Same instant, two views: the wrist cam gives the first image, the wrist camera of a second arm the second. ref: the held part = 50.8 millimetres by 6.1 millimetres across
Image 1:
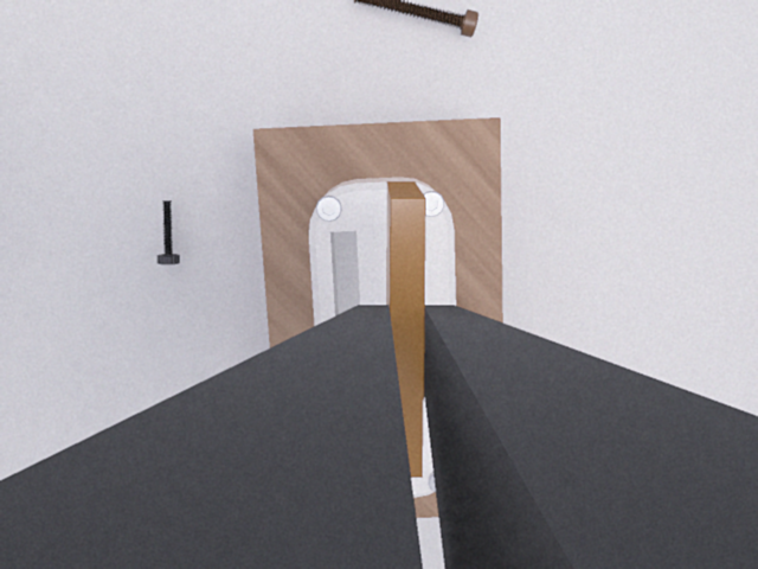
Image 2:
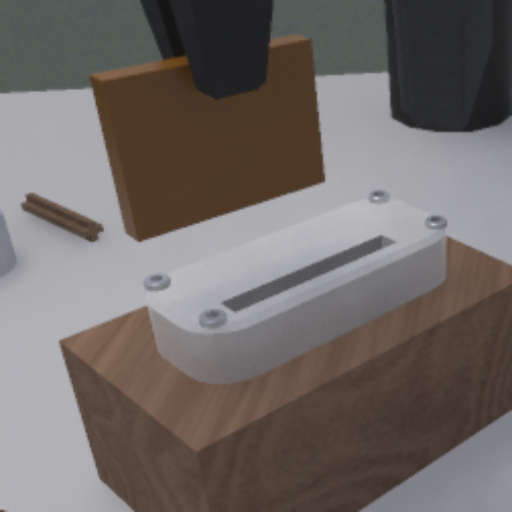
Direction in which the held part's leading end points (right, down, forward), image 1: [-0.01, -0.21, 0.98]
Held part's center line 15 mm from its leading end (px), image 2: (222, 148)
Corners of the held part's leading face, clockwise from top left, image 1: (386, 181), (414, 181), (412, 404), (386, 404)
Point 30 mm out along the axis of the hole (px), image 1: (343, 371)
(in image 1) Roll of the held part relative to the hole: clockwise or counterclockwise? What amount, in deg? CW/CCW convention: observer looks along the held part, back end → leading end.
2.6 degrees clockwise
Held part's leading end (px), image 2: (231, 206)
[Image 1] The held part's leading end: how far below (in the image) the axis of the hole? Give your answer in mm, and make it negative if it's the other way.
-13.5
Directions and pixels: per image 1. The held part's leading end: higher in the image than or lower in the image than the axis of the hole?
Higher
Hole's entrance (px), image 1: (348, 333)
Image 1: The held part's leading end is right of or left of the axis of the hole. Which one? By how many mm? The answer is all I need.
12.1 mm right
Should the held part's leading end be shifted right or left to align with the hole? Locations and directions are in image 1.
Left
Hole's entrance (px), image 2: (314, 270)
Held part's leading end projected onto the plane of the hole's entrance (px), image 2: (242, 271)
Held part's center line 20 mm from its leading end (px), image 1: (403, 319)
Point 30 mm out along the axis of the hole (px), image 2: (302, 161)
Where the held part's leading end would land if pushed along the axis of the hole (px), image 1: (397, 280)
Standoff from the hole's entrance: 18.1 mm
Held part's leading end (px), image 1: (400, 296)
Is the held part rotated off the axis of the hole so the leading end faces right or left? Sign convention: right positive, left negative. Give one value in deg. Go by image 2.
0.1
